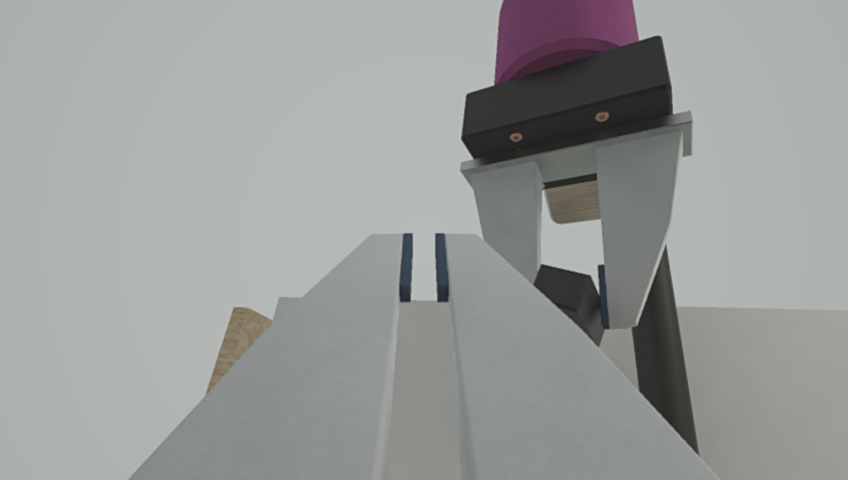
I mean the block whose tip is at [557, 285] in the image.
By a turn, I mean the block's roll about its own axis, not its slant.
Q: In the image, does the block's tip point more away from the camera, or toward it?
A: toward
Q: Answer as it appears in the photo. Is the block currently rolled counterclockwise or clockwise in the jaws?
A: clockwise
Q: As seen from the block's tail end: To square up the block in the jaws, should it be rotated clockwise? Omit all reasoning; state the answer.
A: yes
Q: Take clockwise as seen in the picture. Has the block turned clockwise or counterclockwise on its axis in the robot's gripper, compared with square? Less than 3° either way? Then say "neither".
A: clockwise
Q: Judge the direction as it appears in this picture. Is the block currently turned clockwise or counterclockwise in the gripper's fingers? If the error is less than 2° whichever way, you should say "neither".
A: clockwise
